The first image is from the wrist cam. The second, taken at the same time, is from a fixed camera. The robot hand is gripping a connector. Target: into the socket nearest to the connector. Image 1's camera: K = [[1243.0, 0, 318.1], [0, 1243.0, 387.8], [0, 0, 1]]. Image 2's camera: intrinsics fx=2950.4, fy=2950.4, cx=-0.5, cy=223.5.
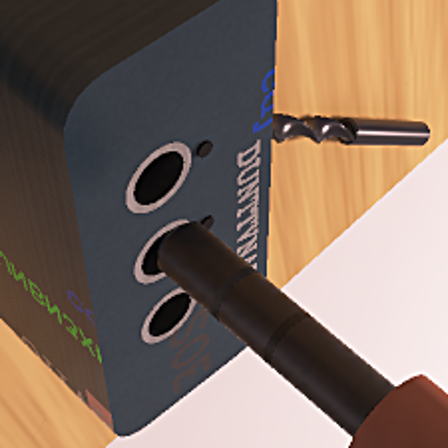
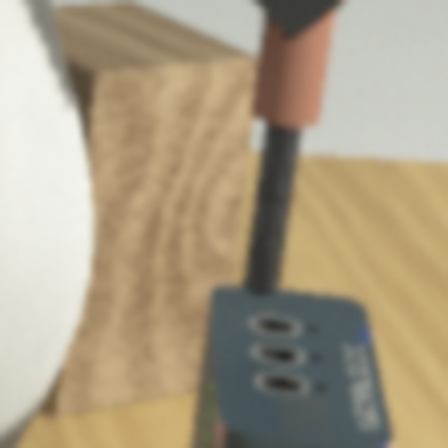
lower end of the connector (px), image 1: [175, 242]
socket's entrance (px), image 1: [158, 178]
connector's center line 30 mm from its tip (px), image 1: [387, 423]
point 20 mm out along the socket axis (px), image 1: [291, 296]
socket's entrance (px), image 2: [274, 326]
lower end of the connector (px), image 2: [260, 292]
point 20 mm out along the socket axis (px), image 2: [291, 213]
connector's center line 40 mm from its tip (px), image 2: [293, 58]
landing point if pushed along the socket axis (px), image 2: [255, 327]
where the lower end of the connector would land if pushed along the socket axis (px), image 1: [134, 205]

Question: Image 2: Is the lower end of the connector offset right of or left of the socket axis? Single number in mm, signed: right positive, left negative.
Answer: -3.2

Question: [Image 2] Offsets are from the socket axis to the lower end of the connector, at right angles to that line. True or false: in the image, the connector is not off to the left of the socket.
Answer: False

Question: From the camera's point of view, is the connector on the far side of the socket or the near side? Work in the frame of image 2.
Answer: The near side

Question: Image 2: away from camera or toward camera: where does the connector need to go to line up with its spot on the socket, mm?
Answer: away from camera, 2.0 mm

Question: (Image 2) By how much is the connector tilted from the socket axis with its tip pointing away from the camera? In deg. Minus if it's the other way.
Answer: -3

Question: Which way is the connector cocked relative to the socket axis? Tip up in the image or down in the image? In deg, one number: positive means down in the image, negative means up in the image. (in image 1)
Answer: 1
